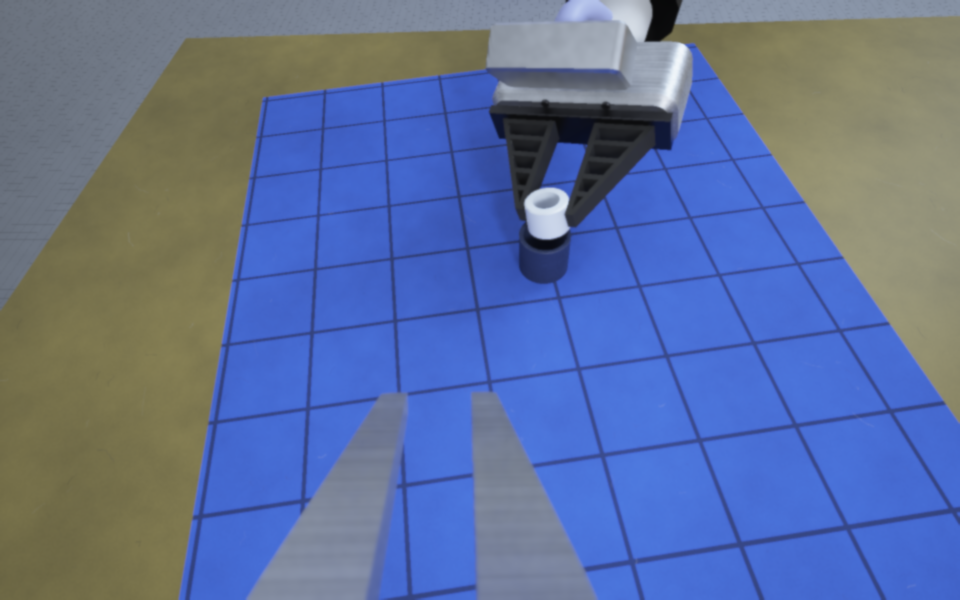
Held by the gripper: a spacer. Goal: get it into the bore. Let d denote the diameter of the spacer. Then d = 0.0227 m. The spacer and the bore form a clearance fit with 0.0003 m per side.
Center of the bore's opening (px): (545, 233)
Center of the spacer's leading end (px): (549, 225)
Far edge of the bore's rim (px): (546, 218)
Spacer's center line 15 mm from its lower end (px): (546, 202)
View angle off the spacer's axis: 51 degrees
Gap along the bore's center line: 8 mm
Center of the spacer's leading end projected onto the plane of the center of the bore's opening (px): (548, 234)
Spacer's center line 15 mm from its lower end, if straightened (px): (550, 204)
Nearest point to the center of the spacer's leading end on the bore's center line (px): (545, 224)

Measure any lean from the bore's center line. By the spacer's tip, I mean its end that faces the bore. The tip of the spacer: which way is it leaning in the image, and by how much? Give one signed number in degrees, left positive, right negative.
-8°

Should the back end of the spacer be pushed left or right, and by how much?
Right, 8°

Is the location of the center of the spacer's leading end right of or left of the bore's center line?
Right

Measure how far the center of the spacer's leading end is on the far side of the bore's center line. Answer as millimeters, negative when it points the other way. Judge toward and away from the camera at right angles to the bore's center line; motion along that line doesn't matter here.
-1
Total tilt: 11 degrees
